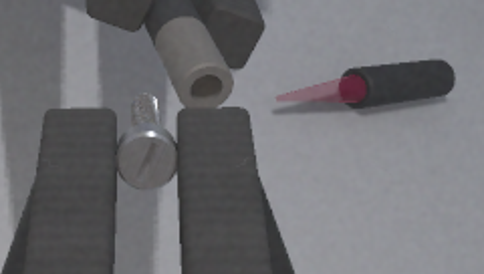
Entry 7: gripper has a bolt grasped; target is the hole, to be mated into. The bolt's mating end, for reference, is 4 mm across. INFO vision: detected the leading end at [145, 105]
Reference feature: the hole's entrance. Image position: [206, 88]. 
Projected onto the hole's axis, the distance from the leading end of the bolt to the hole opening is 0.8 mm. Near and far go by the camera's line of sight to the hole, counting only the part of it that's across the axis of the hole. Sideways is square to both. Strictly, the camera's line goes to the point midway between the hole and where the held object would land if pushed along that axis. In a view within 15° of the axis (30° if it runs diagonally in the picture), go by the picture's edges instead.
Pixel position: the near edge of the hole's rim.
[201, 76]
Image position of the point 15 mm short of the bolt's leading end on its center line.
[146, 144]
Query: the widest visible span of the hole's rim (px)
34
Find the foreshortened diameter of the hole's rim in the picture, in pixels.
26
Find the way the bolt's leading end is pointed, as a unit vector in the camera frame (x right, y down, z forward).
[-0.02, -0.23, 0.97]
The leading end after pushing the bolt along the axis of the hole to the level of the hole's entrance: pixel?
[143, 102]
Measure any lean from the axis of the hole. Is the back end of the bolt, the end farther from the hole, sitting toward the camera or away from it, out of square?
Toward the camera
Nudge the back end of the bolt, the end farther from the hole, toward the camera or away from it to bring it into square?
Away from it
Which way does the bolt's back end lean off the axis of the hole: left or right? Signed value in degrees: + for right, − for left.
-6
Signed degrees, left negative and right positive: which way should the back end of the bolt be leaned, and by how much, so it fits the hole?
+6°
